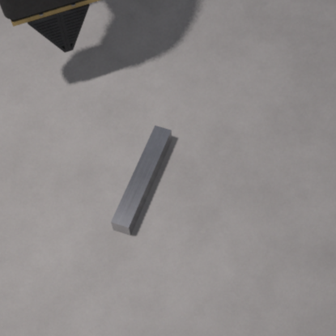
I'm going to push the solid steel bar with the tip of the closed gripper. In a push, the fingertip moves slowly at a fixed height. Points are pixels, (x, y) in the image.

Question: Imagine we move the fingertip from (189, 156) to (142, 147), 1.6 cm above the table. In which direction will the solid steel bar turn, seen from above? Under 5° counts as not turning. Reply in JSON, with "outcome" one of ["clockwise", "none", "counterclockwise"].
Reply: {"outcome": "counterclockwise"}
